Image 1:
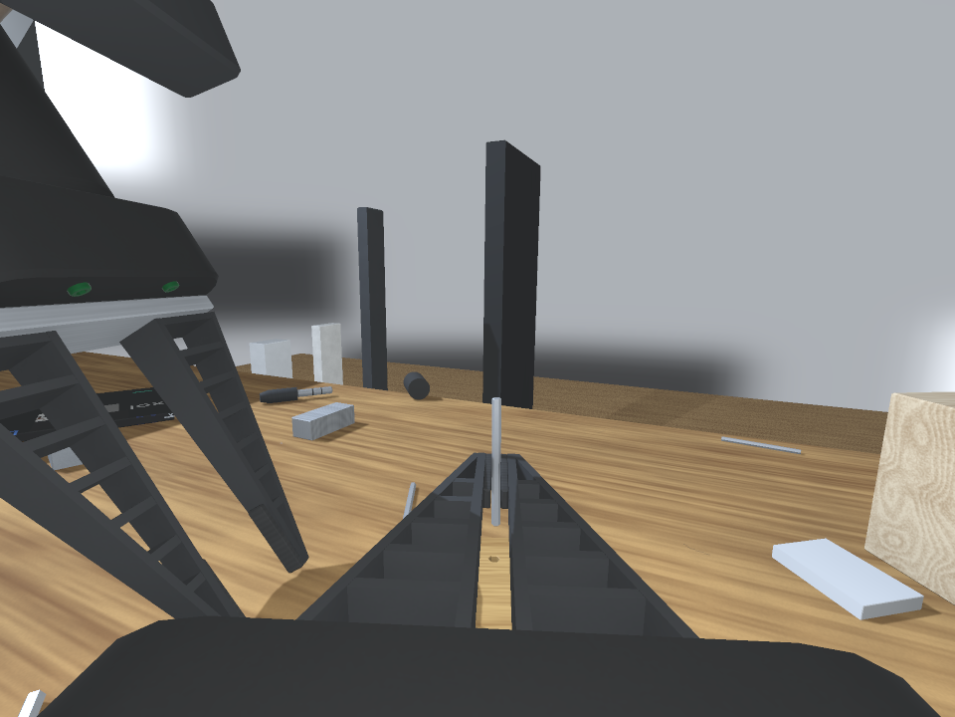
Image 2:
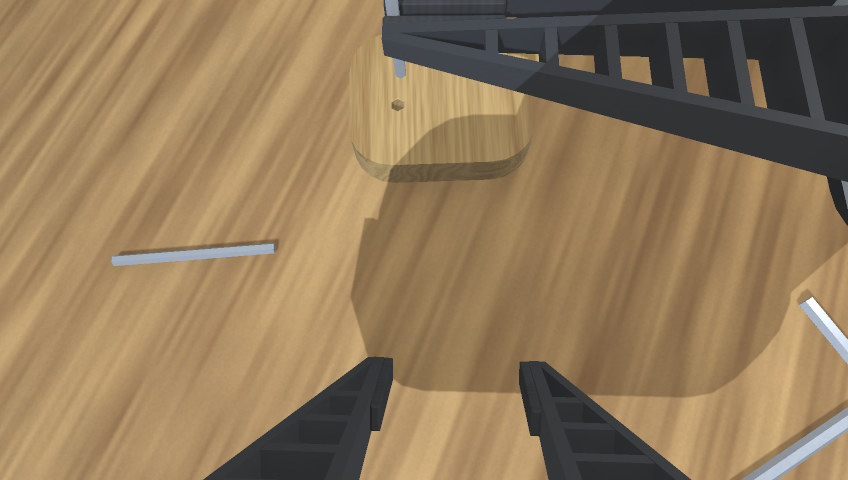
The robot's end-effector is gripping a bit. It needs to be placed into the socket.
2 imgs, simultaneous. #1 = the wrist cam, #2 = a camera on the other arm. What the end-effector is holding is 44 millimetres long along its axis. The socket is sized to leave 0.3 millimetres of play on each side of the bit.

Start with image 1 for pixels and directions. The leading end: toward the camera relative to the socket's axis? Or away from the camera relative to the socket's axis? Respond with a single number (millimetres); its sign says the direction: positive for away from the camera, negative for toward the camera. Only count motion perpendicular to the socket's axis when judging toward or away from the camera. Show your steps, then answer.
Image 1: leading end at [495, 524], socket at [494, 558]
Image 2: leading end at [400, 73], socket at [397, 104]
Let g be the gap along the axis, d the offset away from image 1's camera, and s the offset to the right in image 1
s ≈ 0.3 mm
In image 1 it looks 10.8 mm out along the axis: 0.84 g + 0.55 d = 10.8
In image 2 it looks 1.9 mm across the axis (right is positive): -0.99 d + 0.16 s = 1.9
Solving: g = 14.1 mm, d = -1.9 mm
=> -1.9

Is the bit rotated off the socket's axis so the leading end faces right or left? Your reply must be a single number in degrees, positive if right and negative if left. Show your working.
Leading end at [495, 524]
30 mm back along its center line: [496, 440]
If it were straight, that would be at [497, 440]
The difference has a component of 1.1 px left
At about 3.04 px/mm, that's 1.1 / 3.04 = 0.4 mm
Its top leans asin(0.4 / 30) = 1° that way, so its leading end points right
=> 1
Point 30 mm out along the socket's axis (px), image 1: [495, 478]
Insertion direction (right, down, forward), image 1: [-0.01, 0.98, 0.18]
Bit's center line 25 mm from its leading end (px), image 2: [392, 9]
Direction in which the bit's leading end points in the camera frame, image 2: [0.04, 0.33, 0.94]
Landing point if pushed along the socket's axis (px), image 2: [404, 103]
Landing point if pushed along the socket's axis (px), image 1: [495, 561]

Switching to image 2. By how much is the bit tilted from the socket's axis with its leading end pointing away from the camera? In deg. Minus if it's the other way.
1

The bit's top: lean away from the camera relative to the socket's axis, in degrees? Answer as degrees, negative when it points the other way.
-1
